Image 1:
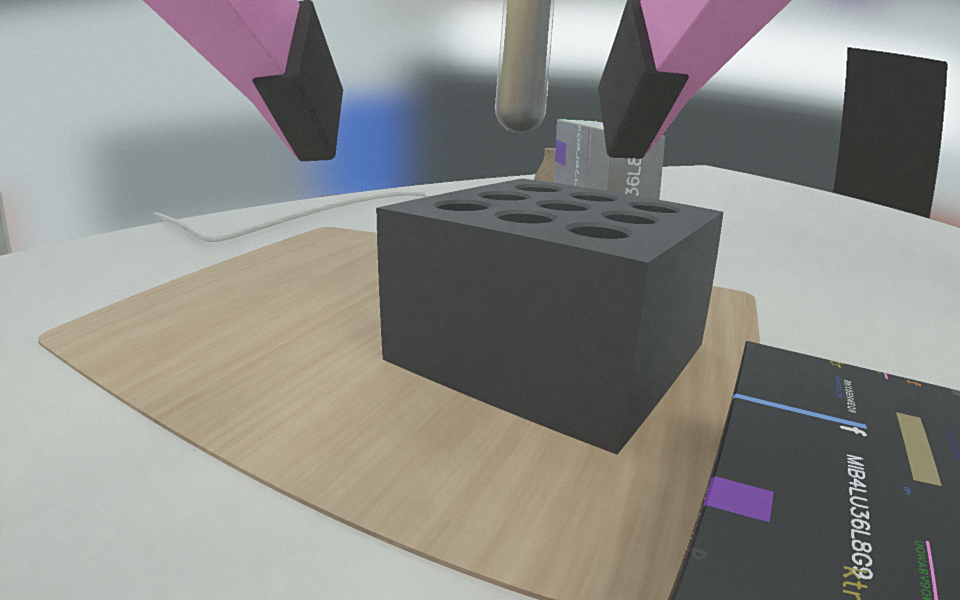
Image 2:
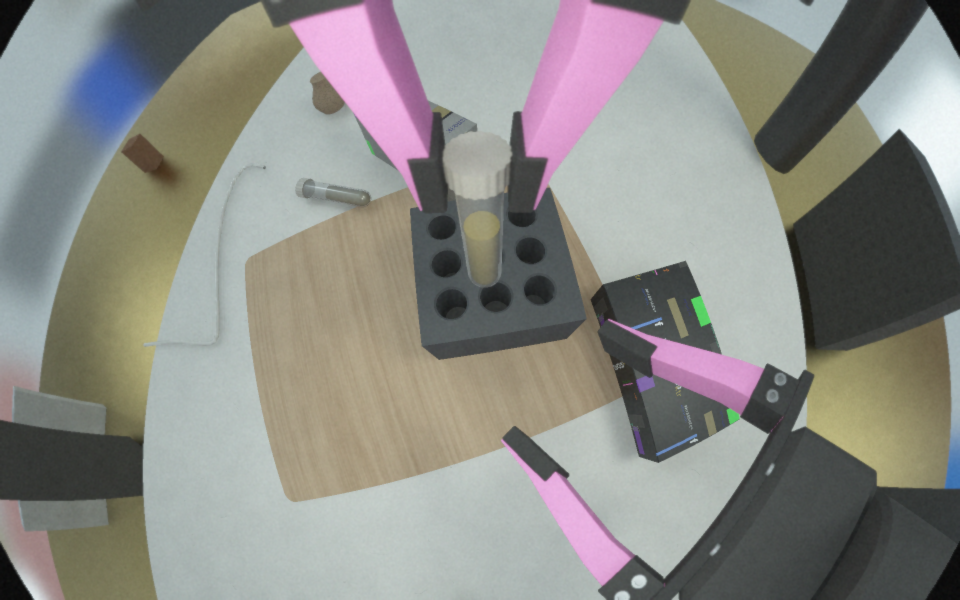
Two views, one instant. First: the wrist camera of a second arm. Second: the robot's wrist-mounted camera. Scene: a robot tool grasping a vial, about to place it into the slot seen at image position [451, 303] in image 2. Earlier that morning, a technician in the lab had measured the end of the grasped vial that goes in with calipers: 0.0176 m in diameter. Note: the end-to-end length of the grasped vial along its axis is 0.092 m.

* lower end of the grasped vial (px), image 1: (518, 132)
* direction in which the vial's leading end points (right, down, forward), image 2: [0.04, 0.37, 0.93]
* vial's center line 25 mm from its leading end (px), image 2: (483, 255)
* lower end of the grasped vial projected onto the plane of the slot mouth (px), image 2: (486, 294)
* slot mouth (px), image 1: (462, 205)
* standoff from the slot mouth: 28.7 mm
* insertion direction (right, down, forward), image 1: [-0.02, 0.93, 0.36]
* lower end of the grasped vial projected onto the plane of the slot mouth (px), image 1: (515, 213)
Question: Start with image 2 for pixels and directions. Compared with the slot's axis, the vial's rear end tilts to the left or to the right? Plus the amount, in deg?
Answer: 1° right
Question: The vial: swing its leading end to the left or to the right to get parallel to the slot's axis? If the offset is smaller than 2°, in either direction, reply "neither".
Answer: neither
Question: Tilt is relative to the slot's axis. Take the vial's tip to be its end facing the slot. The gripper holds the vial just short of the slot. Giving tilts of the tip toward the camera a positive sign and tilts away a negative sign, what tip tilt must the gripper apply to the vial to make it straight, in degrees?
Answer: -4°
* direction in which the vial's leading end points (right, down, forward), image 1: [-0.07, 0.94, 0.32]
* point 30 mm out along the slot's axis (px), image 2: (444, 286)
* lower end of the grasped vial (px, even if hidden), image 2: (485, 278)
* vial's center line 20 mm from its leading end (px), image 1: (523, 76)
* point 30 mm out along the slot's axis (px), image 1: (463, 126)
